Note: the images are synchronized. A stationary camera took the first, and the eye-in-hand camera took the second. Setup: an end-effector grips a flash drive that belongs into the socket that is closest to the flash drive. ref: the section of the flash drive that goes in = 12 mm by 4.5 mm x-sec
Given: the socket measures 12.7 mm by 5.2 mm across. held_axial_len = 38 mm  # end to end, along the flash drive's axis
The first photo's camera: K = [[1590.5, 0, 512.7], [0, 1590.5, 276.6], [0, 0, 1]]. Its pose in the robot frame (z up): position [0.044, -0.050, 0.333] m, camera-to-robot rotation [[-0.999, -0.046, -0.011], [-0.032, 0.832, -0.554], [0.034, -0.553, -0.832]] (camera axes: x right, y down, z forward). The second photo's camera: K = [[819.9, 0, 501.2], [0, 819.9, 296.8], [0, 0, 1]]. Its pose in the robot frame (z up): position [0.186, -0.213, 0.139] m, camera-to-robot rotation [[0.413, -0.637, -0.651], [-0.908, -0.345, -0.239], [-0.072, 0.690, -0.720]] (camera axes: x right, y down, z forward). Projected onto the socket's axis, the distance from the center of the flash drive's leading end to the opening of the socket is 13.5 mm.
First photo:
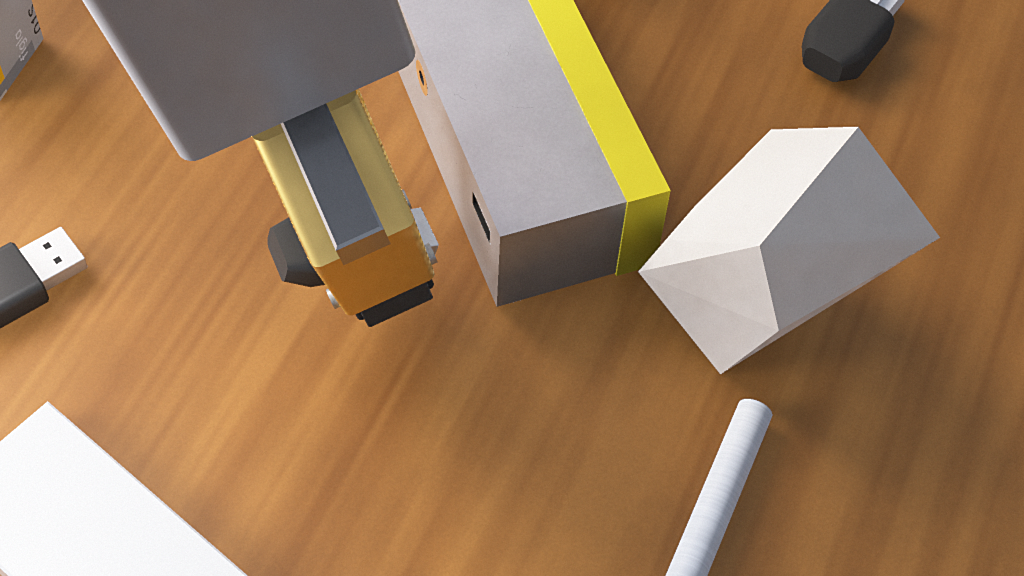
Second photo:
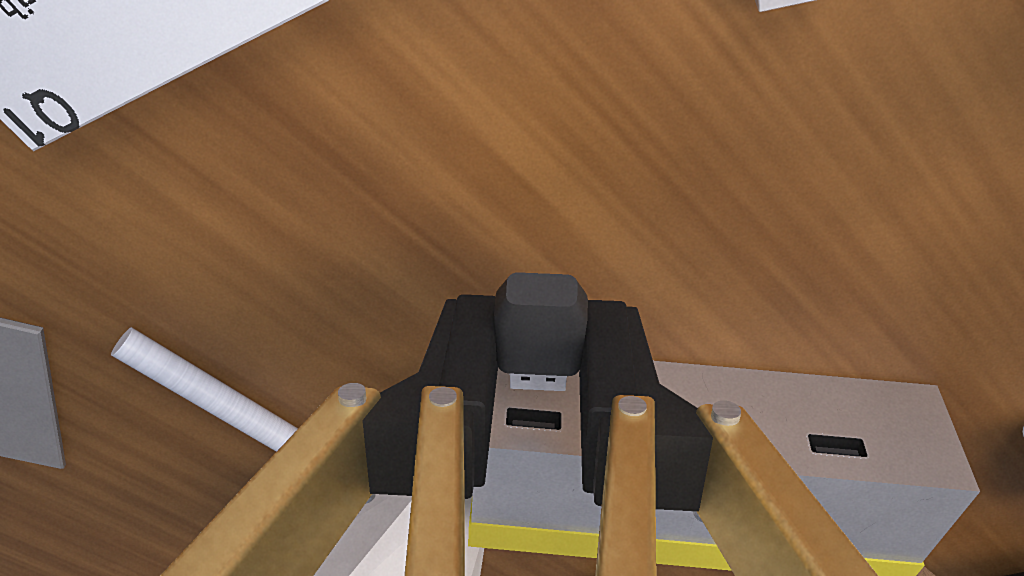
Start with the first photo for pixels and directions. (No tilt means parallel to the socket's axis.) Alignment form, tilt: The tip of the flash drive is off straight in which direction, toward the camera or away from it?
The tip is off straight by 14.2° away from the camera.
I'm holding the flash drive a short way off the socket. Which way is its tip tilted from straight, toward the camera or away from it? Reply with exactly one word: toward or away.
away
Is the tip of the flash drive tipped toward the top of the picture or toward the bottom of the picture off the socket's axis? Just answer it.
down
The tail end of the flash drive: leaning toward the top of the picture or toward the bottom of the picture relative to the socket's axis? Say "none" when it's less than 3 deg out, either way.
up
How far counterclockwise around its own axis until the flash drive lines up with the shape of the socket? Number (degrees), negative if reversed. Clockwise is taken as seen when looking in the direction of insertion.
-0.9
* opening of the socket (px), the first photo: (481, 217)
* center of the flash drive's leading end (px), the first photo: (428, 231)
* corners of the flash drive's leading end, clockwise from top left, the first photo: (421, 206), (439, 244), (435, 256), (417, 219)
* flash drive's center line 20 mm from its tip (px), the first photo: (350, 243)
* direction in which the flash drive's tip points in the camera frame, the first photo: [0.88, -0.15, 0.45]
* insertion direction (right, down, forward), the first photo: [0.94, -0.26, 0.21]
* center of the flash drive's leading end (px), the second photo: (538, 381)
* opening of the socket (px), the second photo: (533, 418)
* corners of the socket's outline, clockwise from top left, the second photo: (507, 407), (561, 412), (561, 430), (505, 425)
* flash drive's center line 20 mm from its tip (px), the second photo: (539, 337)
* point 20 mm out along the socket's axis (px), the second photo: (541, 360)
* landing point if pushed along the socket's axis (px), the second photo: (533, 419)
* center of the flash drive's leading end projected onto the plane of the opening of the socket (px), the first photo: (481, 217)
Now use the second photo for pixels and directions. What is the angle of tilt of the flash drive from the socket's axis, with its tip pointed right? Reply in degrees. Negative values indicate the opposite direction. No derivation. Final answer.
+2.0
